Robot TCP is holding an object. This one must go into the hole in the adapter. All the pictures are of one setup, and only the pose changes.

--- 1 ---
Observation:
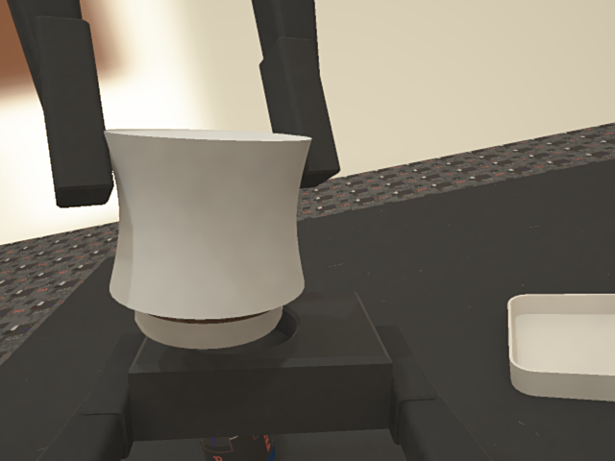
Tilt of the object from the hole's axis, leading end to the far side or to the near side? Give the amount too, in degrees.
Near side, 1°
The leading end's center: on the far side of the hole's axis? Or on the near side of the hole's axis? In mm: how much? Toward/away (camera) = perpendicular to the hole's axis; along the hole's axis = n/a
Near side, 18 mm
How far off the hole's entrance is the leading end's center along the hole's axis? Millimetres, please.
10 mm

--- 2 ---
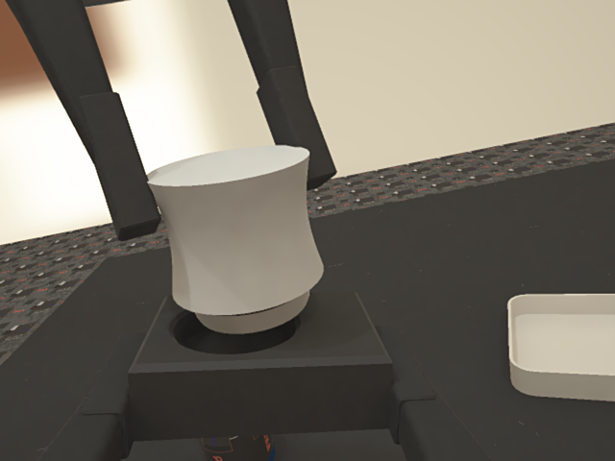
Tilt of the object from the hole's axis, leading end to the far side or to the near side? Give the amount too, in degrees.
Far side, 4°
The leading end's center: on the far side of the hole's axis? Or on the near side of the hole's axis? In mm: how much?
Far side, 5 mm
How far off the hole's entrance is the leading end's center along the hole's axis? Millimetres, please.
3 mm

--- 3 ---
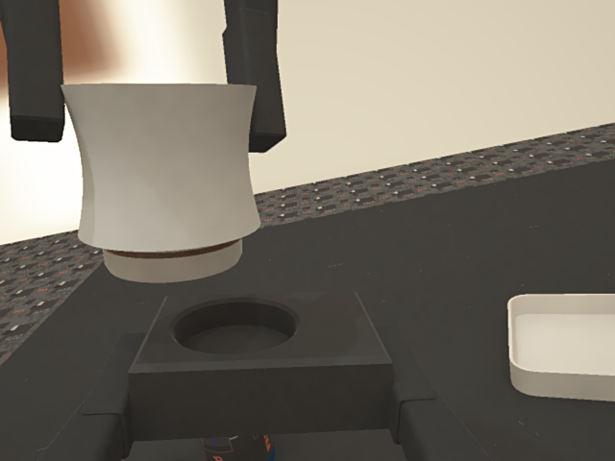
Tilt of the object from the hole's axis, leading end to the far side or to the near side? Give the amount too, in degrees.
0°
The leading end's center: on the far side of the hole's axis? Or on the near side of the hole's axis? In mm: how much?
Near side, 6 mm
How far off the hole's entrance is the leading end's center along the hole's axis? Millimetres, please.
19 mm

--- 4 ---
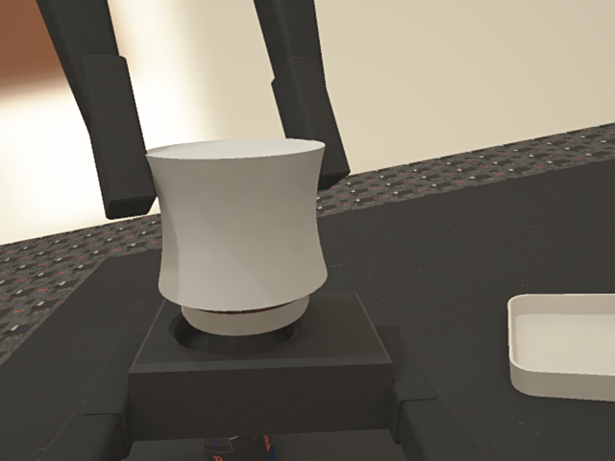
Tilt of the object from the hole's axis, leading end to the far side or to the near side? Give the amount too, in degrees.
Far side, 1°
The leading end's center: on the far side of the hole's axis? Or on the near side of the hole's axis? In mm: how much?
Near side, 6 mm
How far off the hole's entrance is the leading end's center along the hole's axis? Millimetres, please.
7 mm

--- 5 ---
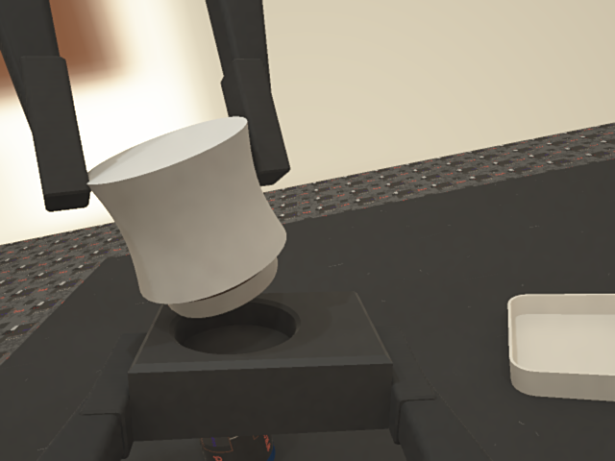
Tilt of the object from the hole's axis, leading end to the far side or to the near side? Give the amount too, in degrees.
Far side, 8°
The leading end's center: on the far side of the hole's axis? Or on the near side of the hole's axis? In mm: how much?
Far side, 6 mm
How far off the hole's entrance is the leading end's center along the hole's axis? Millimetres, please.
8 mm

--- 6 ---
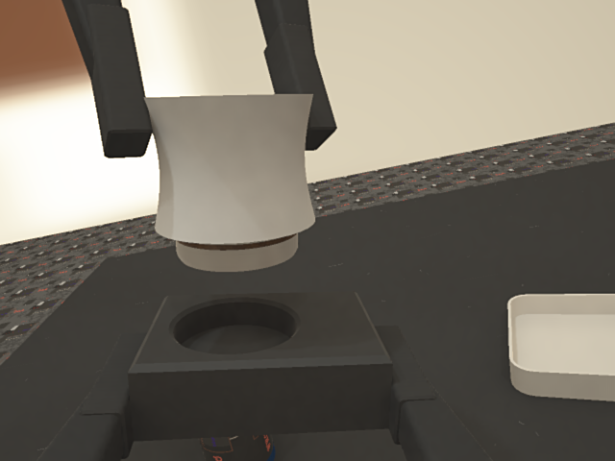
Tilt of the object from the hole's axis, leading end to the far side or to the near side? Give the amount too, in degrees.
Far side, 1°
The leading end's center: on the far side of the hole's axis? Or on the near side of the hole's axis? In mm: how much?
Far side, 3 mm
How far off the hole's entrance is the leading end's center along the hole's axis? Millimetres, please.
17 mm

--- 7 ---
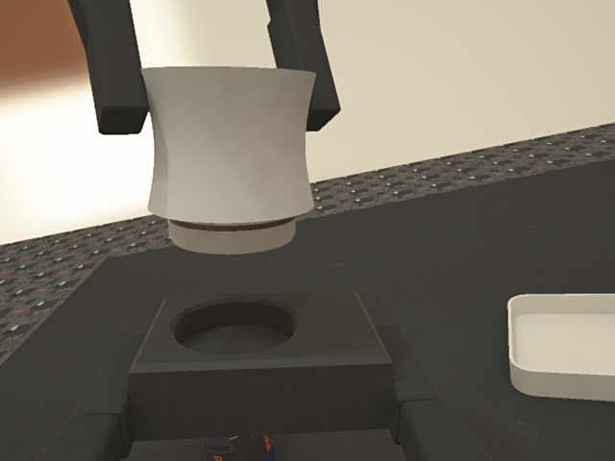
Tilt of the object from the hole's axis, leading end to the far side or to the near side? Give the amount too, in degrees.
0°
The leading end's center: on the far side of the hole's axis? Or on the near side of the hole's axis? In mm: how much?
0 mm
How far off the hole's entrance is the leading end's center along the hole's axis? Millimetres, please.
22 mm

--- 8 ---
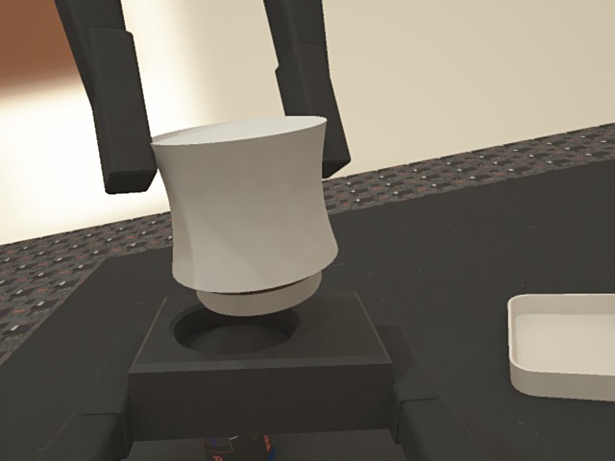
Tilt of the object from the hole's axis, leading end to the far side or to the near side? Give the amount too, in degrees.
Far side, 3°
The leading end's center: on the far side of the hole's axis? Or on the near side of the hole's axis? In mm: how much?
Near side, 4 mm
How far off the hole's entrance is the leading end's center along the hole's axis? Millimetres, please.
11 mm
